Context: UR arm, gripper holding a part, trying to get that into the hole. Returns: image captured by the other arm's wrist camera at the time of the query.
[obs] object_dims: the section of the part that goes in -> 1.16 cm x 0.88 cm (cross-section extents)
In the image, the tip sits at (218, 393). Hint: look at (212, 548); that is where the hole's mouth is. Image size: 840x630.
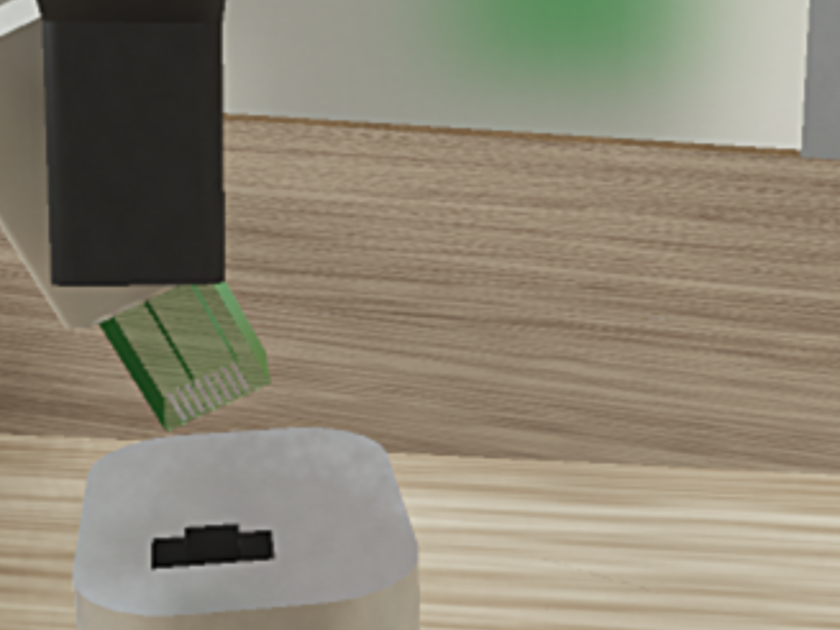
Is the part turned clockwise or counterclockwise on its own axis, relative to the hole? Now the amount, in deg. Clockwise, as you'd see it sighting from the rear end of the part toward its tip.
2° clockwise
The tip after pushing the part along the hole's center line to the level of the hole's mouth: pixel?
(224, 526)
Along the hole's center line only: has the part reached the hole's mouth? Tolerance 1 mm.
No
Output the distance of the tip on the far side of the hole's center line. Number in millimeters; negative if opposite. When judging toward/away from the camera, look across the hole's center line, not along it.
5.1
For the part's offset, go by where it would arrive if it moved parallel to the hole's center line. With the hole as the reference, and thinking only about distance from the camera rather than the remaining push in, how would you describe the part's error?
Further from the camera than the target
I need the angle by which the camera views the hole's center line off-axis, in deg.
65
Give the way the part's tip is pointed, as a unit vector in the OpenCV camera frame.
[0.39, 0.81, 0.45]
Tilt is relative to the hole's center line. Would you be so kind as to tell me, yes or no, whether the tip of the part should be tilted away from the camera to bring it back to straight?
No
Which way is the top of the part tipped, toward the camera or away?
toward
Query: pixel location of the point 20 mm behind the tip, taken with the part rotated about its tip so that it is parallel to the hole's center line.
(208, 201)
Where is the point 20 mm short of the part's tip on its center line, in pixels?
(122, 232)
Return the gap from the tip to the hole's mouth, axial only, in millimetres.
14.8
